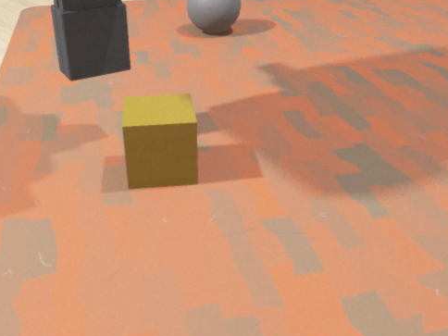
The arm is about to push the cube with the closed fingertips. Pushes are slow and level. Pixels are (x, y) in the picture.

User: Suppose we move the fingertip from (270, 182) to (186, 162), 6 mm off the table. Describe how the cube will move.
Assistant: It slides, and turns clockwise by about 15° (seen from above).
